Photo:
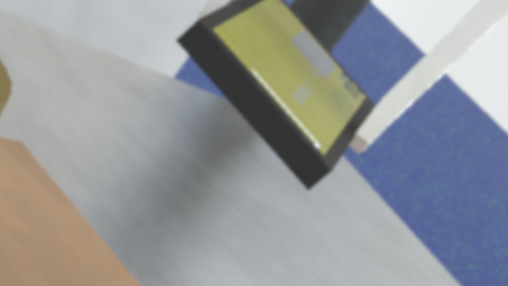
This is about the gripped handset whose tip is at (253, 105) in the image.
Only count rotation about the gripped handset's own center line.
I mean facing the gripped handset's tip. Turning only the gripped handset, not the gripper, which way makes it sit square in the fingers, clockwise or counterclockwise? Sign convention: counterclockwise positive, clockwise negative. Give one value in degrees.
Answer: 11
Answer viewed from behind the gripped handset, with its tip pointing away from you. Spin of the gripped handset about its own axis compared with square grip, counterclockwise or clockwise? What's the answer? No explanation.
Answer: counterclockwise
